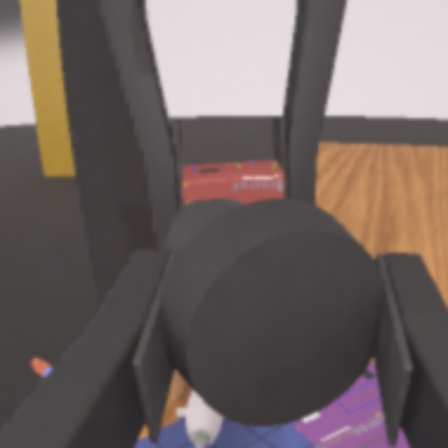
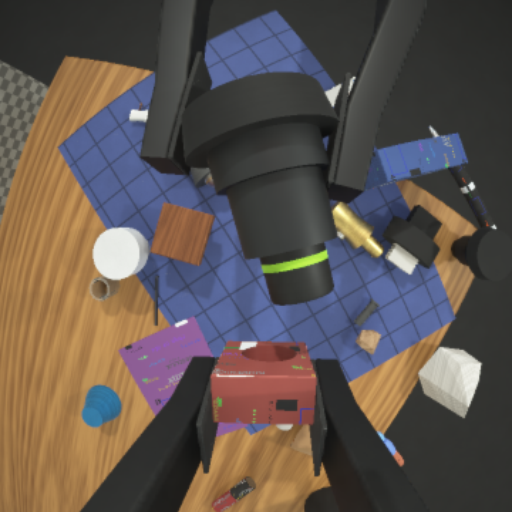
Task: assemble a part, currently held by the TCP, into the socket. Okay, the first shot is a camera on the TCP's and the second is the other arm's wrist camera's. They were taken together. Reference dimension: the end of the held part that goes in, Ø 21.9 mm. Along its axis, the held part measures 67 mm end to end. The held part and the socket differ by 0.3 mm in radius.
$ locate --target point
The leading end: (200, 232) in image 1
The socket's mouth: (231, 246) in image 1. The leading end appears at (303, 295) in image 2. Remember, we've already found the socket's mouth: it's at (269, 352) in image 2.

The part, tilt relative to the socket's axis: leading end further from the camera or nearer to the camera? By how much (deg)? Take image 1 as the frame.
3 deg further
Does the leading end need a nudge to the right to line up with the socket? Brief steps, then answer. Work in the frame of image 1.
Leading end at (200, 232), socket at (231, 246)
Gap along the axis ≈ 26.4 mm
Pushed straight in, it lands at (198, 201)
Its miss has a component of 27.7 px to the left
Scale that way ≈ 2.79 px/mm
Offset = 27.7 / 2.79 = 9.9 mm
So: Yes
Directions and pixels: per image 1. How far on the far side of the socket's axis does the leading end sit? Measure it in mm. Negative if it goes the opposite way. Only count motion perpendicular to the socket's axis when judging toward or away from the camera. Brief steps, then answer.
Image 1: leading end at (200, 232), socket at (231, 246)
Image 2: leading end at (303, 295), socket at (269, 352)
Let g be the gap along the axis, d the offset away from image 1's camera, and s the offset to the right in image 1
s ≈ -9.9 mm
In image 1 it looks -6.0 mm out along the axis: 0.45 g + 0.89 d + 0.05 s = -6.0
In image 2 it looks 19.6 mm out along the axis: 0.95 g + 0.3 d - 0.02 s = 19.6
Solving: g = 26.6 mm, d = -19.6 mm
So: -19.6
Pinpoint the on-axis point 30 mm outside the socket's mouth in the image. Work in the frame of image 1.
(239, 288)
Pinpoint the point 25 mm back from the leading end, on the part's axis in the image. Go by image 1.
(226, 262)
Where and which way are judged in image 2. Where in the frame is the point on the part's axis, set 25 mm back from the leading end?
(284, 222)
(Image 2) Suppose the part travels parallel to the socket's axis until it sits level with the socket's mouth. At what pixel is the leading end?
(300, 369)
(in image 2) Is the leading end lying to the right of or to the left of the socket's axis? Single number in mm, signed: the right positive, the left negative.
11.8
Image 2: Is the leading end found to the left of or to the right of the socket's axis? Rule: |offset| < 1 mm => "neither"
Right
